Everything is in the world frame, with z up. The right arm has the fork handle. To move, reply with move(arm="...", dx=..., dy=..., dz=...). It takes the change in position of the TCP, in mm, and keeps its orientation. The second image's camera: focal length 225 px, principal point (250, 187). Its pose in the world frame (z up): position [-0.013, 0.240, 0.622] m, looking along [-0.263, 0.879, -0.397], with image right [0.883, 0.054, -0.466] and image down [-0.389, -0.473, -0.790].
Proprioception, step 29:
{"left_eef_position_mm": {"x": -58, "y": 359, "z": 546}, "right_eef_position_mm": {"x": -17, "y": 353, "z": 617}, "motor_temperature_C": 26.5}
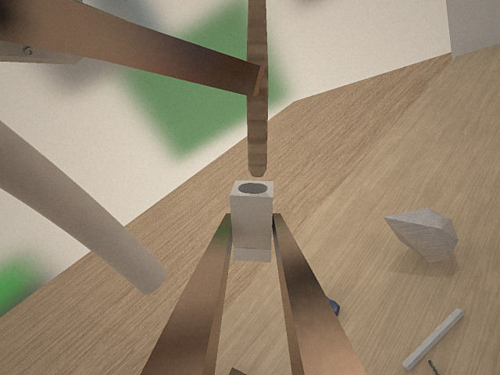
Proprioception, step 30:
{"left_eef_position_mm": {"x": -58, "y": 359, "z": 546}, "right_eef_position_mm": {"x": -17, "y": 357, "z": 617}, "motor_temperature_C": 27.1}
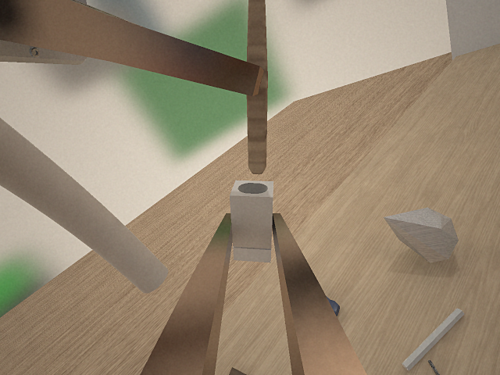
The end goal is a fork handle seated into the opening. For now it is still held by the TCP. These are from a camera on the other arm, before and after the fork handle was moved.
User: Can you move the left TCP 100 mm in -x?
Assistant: move(arm="left", dx=-100, dy=0, dz=0)
